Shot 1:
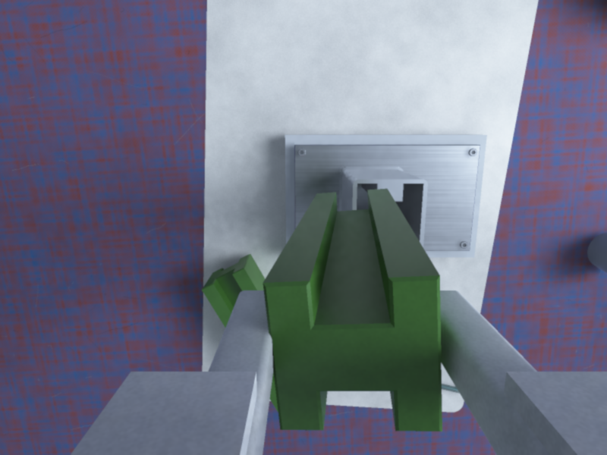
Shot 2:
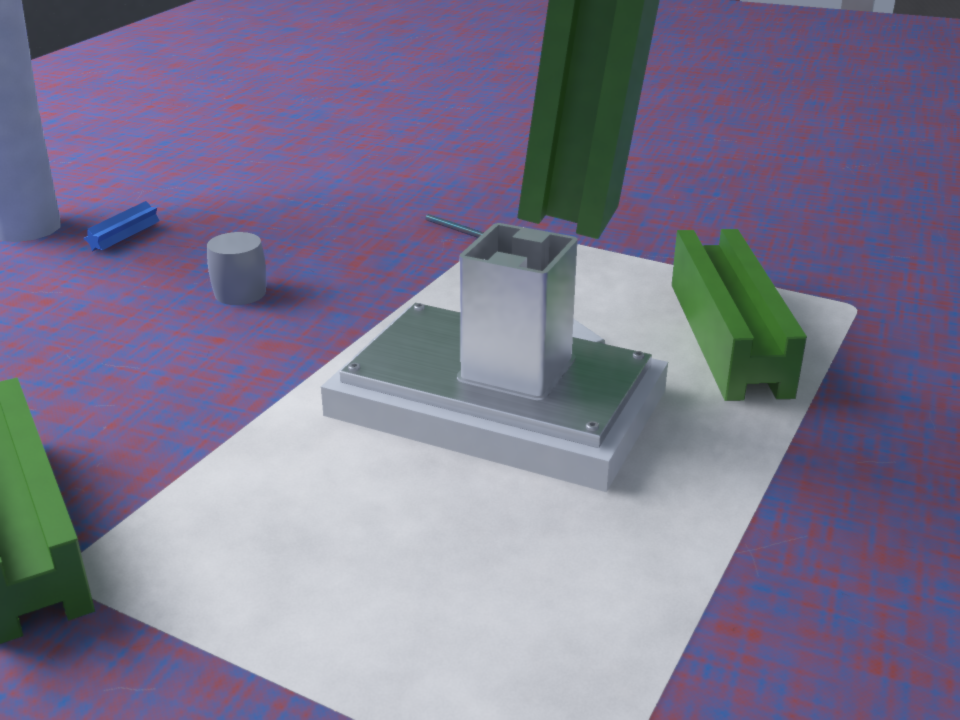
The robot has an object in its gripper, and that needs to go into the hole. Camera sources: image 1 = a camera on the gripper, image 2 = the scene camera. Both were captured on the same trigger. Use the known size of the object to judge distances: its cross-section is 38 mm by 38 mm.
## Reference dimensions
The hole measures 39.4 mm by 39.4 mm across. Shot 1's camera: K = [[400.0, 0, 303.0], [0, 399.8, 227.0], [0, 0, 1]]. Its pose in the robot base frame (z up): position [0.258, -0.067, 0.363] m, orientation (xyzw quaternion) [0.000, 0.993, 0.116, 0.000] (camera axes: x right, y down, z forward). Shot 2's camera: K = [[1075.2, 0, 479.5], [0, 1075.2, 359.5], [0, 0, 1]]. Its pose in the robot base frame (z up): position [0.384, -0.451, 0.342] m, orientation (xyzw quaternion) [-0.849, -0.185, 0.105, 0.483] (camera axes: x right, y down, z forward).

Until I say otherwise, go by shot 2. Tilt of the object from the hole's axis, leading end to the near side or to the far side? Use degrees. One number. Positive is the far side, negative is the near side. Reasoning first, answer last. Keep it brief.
If it were straight, the object would be seen about 67° from end-on
It's seen about 65° from end-on
Its tail end leans 67 - 65 = 2° to the near side, so its leading end points to the far side
So: 2
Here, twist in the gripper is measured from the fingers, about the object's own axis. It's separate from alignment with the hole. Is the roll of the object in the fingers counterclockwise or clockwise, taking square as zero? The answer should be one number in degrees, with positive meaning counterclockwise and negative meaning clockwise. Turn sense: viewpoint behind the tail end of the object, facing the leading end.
5
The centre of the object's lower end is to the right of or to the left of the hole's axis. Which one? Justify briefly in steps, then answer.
Leading end at [568, 213], hole at [519, 247]
Gap along the axis ≈ 21.2 mm
Pushed straight in, it lands at [566, 255]
Its miss has a component of 47.5 px right
Scale that way ≈ 2.12 px/mm
Offset = 47.5 / 2.12 = 22.4 mm
So: Right
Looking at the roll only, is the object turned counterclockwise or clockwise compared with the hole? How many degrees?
Counterclockwise, 5°
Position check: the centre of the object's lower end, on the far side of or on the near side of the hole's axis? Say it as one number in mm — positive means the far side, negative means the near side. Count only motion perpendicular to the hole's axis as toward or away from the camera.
-8.0
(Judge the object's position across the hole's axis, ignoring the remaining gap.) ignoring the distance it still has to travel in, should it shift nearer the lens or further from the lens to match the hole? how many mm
further from the lens, 8.0 mm
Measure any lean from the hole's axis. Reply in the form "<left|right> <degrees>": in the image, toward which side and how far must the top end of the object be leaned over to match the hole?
left 7
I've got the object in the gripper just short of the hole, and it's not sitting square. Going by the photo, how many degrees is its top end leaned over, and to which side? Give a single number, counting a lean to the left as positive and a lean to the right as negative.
-7°
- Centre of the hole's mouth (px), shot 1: [388, 216]
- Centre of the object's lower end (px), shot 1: [353, 224]
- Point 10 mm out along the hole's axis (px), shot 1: [392, 219]
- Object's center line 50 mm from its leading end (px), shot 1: [353, 250]
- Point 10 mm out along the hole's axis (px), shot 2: [519, 227]
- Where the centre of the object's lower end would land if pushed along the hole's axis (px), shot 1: [349, 217]
